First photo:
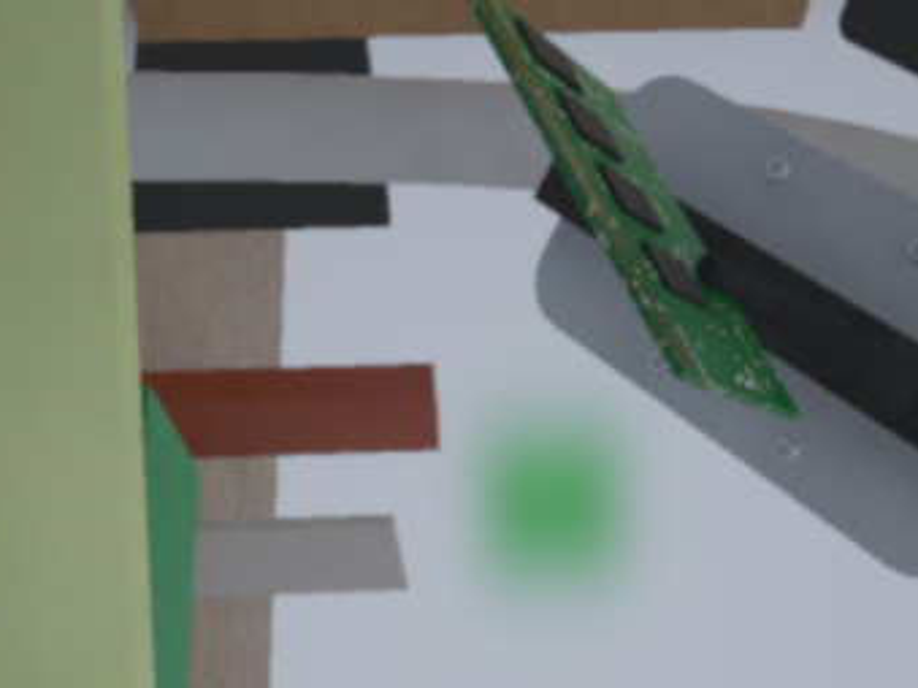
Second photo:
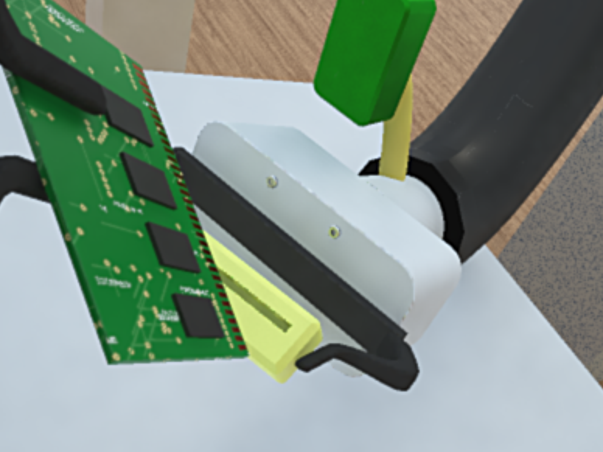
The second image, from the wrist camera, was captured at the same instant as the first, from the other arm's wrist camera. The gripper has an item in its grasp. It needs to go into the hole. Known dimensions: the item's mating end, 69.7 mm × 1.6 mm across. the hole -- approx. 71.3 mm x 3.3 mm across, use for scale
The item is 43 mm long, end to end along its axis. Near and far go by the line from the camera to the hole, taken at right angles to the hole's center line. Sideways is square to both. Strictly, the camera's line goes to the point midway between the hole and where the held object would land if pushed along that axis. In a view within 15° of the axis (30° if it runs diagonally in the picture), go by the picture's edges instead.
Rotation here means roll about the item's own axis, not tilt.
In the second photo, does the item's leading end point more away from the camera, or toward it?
away
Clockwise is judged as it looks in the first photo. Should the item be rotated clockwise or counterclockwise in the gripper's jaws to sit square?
counterclockwise
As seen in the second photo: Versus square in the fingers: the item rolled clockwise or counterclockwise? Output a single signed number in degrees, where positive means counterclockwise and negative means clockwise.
23.4
